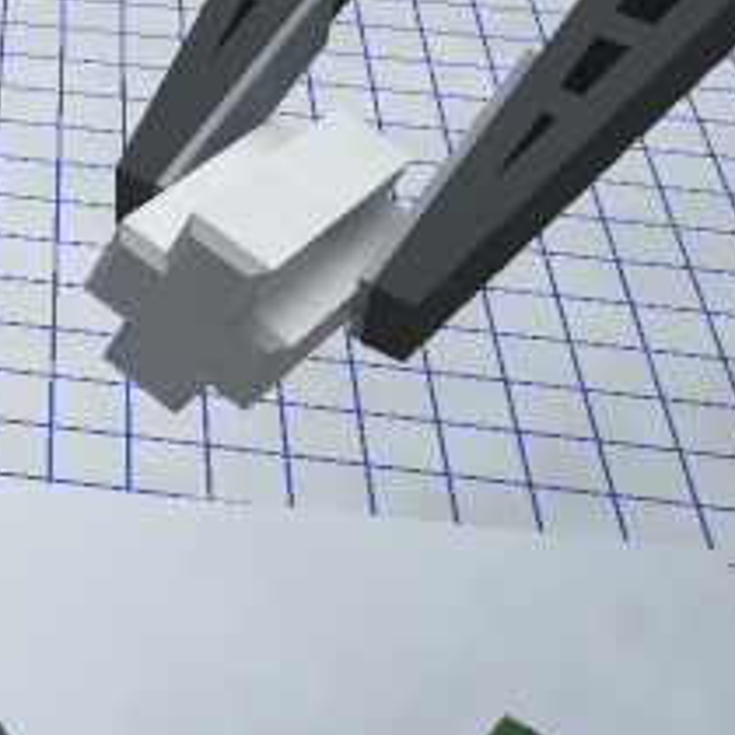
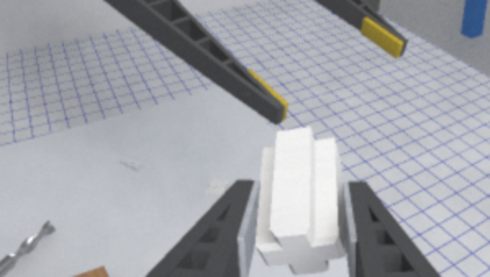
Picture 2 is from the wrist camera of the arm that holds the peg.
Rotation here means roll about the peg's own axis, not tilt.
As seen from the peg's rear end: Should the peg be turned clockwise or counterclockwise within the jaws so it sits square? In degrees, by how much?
Clockwise, 12.5 degrees
